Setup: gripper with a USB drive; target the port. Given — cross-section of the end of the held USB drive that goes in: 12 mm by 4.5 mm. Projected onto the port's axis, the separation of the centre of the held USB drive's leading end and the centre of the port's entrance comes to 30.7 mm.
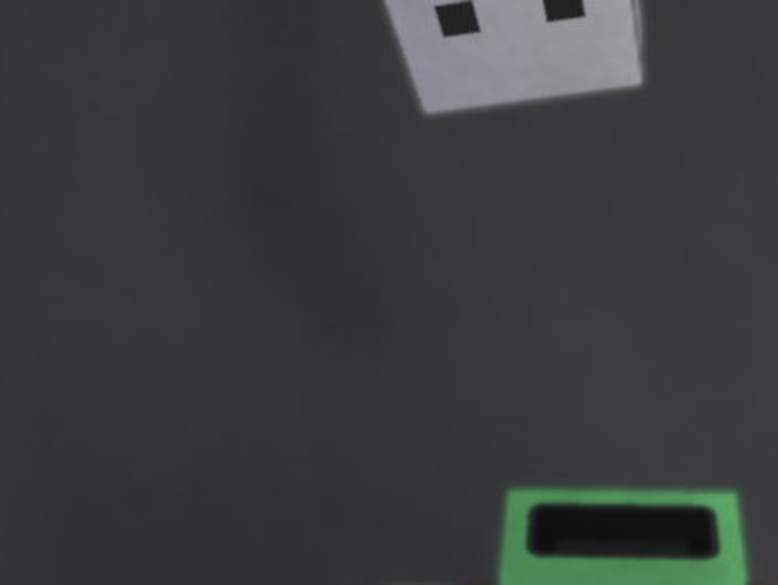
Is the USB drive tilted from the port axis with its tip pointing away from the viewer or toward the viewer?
away

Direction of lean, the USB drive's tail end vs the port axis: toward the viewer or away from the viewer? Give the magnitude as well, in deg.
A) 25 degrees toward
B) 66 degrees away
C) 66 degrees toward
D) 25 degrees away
A

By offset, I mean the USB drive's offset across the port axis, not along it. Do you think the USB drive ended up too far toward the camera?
No

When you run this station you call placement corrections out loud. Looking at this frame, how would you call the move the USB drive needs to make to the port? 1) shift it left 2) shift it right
2

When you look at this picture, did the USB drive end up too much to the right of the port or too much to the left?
left

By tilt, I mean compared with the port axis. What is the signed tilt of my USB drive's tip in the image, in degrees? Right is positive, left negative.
9°

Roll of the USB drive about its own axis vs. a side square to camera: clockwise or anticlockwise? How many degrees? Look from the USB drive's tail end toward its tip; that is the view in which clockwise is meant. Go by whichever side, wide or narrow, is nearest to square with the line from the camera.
11 degrees clockwise

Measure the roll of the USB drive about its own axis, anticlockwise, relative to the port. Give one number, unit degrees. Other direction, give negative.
-1

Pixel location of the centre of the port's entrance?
[622, 530]

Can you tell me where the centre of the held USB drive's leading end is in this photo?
[532, 71]

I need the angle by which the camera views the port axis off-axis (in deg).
52

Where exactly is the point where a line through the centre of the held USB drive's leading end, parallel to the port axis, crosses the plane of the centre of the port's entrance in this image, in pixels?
[541, 521]
